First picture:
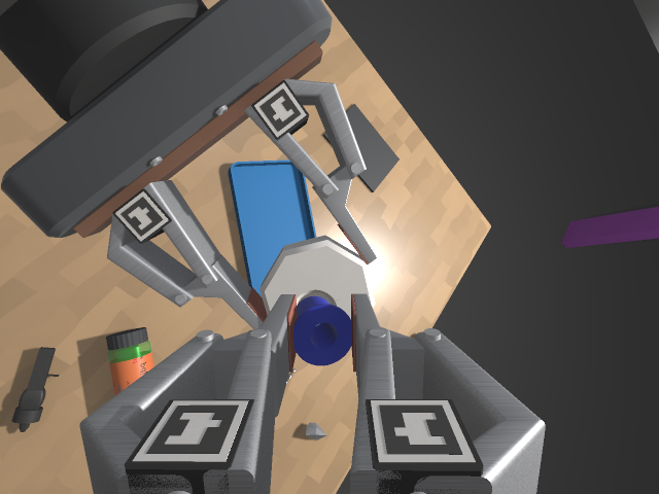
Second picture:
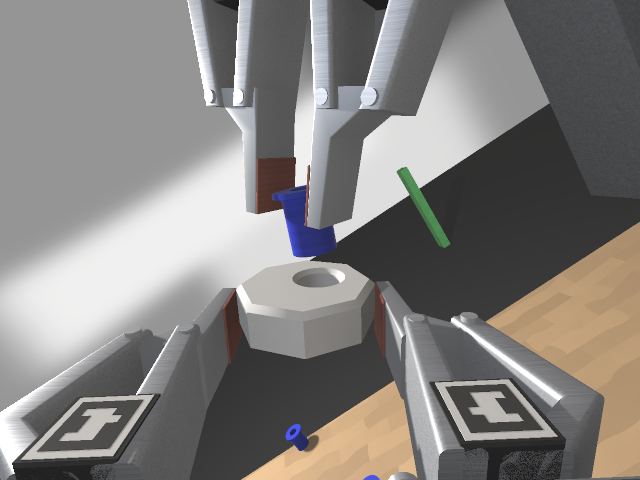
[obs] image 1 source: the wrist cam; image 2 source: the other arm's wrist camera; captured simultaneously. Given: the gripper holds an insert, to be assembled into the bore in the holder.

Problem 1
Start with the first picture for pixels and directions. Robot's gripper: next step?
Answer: Tilt the insert's rear end 8° left and 3° farther from the camera, pivoting on its leading end. Move the insert 0.9 mm right and 3.1 mm farther from the camera. Then guide it straight in.
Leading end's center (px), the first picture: (313, 315)
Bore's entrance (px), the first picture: (314, 311)
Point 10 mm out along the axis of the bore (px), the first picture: (315, 320)
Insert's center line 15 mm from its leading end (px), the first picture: (319, 327)
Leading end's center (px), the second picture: (314, 249)
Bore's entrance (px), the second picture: (318, 276)
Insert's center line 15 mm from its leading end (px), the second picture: (307, 211)
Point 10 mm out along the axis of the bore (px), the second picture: (317, 253)
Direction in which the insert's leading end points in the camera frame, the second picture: [0.19, 0.95, 0.24]
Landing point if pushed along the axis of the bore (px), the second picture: (316, 280)
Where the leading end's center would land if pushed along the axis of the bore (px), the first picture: (312, 305)
